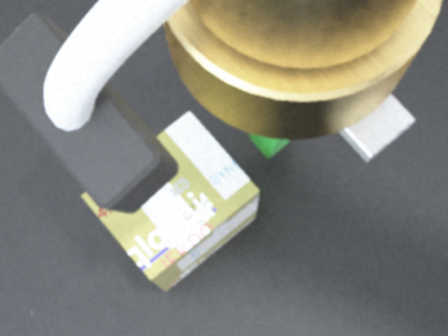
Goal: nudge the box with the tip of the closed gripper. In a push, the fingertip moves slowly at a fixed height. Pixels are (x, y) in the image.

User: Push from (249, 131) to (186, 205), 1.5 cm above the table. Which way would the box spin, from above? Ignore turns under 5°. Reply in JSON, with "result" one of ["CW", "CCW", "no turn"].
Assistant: {"result": "no turn"}
